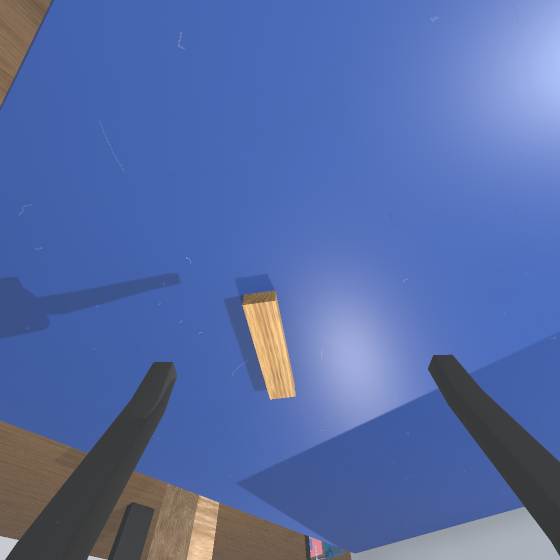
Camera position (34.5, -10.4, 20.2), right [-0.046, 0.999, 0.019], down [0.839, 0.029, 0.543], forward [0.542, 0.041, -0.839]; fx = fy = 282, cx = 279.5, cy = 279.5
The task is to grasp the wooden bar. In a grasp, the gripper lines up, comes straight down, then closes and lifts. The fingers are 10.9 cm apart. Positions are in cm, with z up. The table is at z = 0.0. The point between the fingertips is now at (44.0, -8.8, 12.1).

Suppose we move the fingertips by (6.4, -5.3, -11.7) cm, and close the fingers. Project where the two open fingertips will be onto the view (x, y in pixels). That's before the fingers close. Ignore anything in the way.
(164, 309) and (286, 306)

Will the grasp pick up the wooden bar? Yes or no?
Yes
